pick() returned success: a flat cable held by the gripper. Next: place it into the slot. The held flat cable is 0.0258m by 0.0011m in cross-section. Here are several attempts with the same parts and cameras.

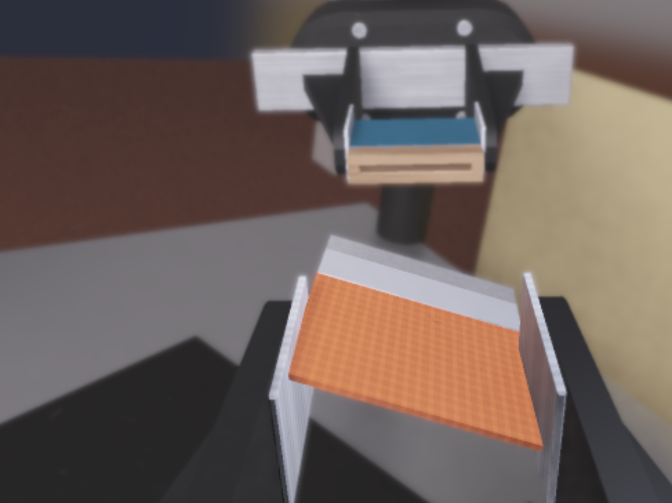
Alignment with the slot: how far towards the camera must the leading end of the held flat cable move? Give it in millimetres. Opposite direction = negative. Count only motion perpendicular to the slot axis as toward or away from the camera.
-16.9

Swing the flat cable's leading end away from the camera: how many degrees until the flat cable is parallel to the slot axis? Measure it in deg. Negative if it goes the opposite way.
-5
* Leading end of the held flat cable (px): (421,265)
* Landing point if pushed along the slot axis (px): (415,101)
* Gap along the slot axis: 67.1 mm

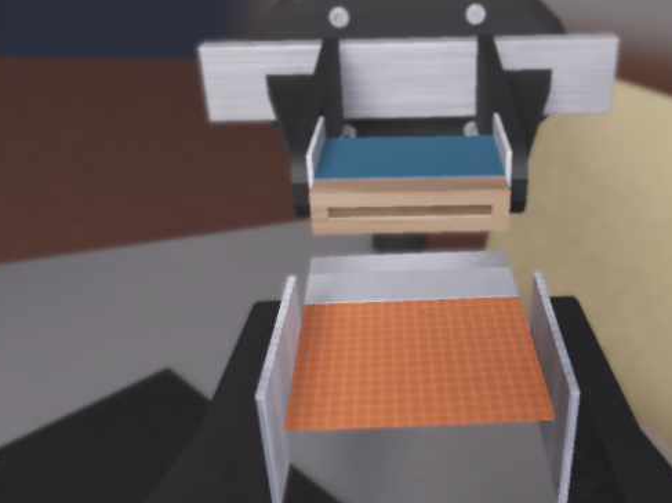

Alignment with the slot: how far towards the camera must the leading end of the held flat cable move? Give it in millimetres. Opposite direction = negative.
-3.4

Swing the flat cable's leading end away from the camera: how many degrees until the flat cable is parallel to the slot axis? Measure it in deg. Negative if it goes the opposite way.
0
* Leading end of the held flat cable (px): (408,257)
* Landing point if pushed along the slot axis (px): (408,193)
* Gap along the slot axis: 18.8 mm

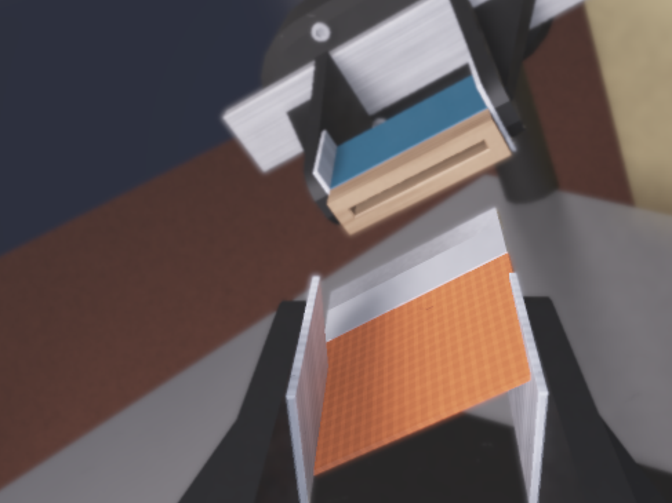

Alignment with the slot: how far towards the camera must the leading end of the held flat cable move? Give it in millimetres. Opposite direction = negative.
-3.3

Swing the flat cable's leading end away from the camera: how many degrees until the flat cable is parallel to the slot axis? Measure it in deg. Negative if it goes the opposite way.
0
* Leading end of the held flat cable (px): (412,253)
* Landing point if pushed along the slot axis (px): (407,163)
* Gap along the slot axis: 26.9 mm

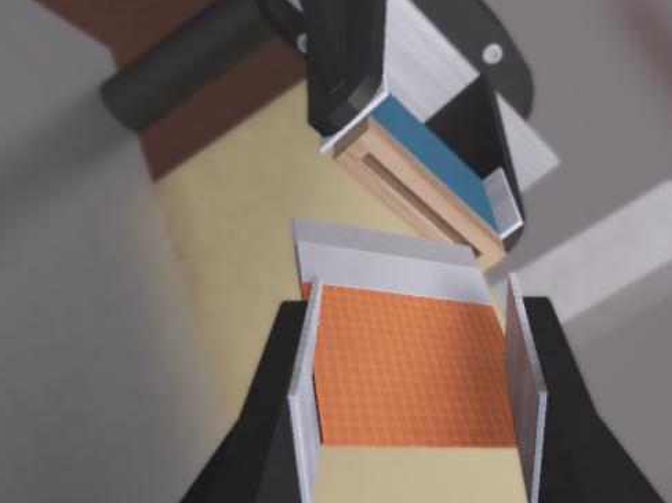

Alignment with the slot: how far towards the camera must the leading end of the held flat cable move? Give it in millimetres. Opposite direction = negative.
-6.9

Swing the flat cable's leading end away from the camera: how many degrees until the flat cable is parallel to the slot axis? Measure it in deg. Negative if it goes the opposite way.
13
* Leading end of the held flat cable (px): (386,235)
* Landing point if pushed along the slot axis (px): (382,177)
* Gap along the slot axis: 15.0 mm

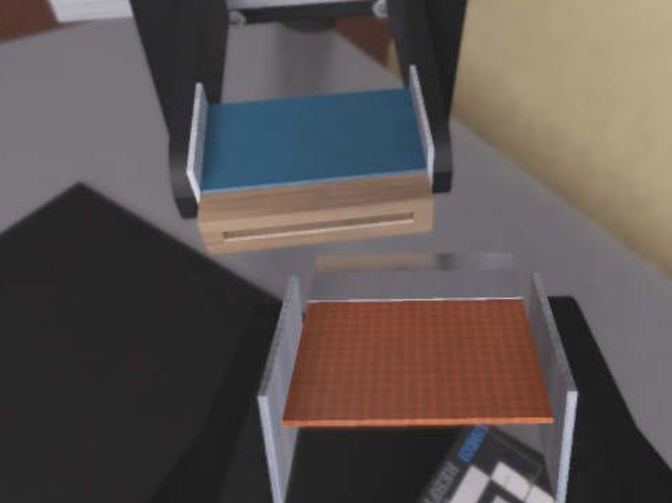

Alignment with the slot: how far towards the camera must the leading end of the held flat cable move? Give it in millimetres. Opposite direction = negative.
-0.2

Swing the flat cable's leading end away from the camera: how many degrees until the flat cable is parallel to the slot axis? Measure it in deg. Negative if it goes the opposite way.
-24
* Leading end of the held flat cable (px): (414,257)
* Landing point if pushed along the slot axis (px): (406,215)
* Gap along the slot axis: 7.2 mm
